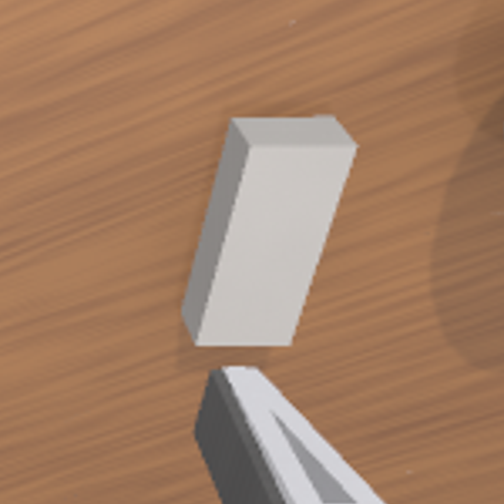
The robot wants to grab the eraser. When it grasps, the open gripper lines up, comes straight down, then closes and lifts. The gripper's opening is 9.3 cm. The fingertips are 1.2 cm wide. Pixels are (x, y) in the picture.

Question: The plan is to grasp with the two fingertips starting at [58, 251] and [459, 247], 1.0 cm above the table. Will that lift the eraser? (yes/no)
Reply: yes
